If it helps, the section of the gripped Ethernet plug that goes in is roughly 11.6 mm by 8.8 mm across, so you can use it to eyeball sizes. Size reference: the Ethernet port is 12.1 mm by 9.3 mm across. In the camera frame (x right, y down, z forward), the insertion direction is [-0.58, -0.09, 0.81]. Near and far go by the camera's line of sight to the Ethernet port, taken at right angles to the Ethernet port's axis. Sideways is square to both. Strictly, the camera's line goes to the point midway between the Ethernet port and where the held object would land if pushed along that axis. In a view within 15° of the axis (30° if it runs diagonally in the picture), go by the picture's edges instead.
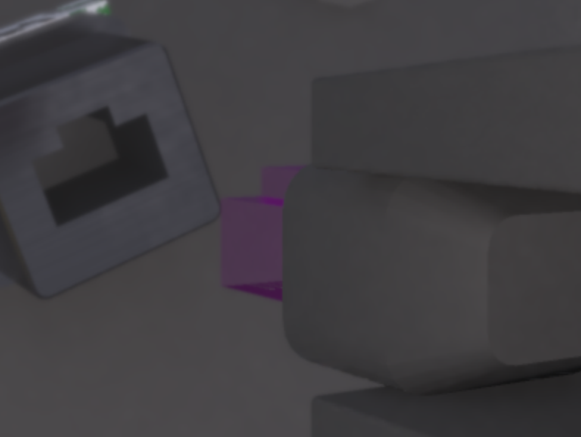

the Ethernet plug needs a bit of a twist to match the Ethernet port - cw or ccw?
ccw
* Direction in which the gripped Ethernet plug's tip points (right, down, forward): [-0.61, 0.00, 0.79]
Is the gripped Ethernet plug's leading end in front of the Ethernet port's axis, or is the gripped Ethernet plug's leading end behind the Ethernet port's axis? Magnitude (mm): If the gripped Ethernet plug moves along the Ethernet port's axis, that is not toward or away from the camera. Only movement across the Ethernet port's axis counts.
Behind, 0.5 mm
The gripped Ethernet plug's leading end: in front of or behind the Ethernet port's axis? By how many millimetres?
Behind, 0.5 mm
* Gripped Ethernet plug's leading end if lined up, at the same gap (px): [281, 242]
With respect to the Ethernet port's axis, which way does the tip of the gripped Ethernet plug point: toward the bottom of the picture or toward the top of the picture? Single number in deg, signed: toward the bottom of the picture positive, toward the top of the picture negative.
5.4
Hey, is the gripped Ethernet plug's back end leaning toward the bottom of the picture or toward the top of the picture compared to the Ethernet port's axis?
Up
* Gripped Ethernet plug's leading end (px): [289, 236]
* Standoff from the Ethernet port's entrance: 40.6 mm
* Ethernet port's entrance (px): [102, 169]
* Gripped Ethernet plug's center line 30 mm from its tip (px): [518, 277]
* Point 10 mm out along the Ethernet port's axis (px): [138, 184]
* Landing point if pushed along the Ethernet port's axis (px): [108, 165]
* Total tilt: 5.5°
